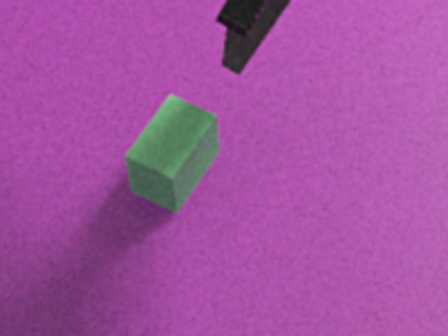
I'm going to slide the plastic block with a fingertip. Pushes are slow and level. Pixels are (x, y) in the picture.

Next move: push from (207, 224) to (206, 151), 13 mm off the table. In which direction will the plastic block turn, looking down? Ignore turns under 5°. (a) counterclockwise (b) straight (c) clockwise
a
